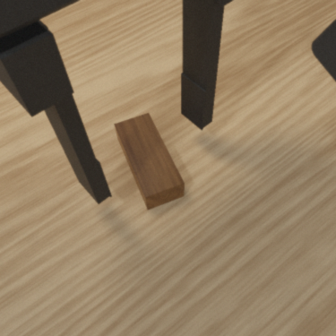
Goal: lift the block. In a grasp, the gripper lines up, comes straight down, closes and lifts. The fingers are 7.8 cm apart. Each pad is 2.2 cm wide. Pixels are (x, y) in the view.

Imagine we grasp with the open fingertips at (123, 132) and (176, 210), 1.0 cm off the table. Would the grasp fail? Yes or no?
Yes
